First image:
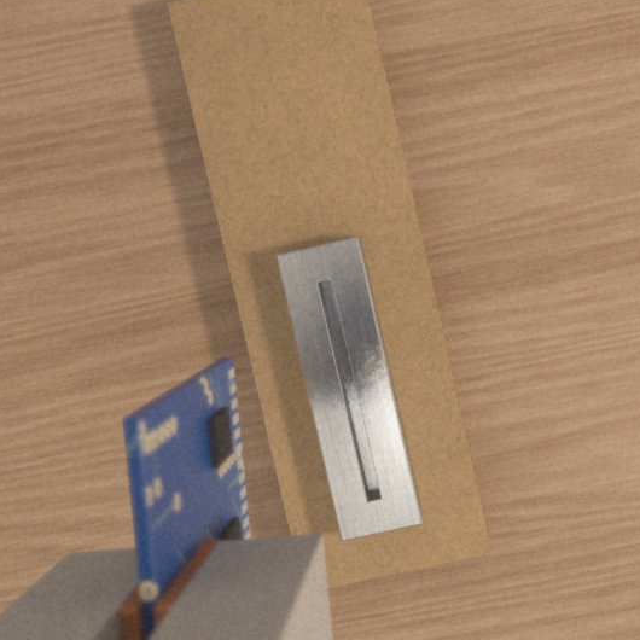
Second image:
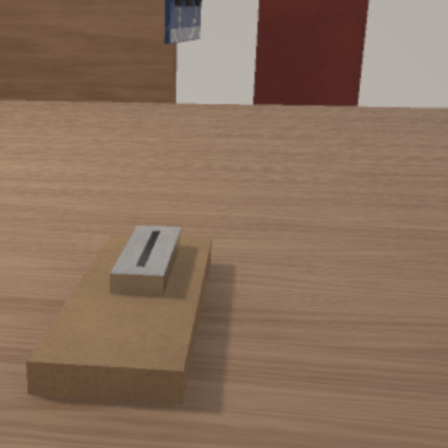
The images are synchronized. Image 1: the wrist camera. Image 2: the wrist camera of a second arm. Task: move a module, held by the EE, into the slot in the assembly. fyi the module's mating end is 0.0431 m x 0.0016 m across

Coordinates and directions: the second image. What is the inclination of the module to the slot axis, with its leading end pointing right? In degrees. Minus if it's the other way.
0
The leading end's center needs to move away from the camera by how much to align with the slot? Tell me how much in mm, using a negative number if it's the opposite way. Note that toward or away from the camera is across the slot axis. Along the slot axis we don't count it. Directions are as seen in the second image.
-3.4
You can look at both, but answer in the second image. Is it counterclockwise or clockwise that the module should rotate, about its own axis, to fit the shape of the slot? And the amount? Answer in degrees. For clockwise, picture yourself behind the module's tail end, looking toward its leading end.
Counterclockwise, 8 degrees
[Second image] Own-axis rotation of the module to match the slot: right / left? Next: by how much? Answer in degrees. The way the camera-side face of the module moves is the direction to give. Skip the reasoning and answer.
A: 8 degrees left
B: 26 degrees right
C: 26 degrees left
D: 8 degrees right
D
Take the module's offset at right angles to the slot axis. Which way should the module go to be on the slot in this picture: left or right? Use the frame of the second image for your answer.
left
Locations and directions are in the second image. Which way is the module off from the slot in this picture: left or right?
right
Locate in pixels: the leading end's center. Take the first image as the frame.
[242, 514]
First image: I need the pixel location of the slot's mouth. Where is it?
[349, 391]
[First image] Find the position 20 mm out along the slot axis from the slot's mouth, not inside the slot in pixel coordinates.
[338, 409]
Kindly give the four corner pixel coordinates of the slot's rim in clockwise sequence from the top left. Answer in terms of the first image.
[317, 282], [330, 279], [380, 498], [367, 501]
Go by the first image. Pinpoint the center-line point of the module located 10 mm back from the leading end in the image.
[227, 537]
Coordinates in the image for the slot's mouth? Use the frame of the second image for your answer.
[148, 247]
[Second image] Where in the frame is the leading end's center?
[183, 41]
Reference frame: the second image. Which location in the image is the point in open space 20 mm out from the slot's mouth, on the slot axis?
[149, 187]
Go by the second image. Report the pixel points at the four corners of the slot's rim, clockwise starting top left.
[152, 230], [160, 230], [143, 266], [135, 266]
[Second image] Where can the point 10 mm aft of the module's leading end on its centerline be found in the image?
[184, 6]
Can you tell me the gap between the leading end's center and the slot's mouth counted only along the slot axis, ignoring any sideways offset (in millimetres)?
64.6 mm
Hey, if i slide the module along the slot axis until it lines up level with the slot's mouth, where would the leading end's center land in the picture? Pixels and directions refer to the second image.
[178, 245]
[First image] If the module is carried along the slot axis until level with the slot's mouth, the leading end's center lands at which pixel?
[306, 423]
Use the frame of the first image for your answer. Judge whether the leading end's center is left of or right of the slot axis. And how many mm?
Left, 8.4 mm
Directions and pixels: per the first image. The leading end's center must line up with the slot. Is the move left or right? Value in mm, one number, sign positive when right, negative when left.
+8.4
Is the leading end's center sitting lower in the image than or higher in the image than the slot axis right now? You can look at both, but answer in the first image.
Lower
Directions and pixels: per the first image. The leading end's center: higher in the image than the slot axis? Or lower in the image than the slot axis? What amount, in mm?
Lower, 6.4 mm
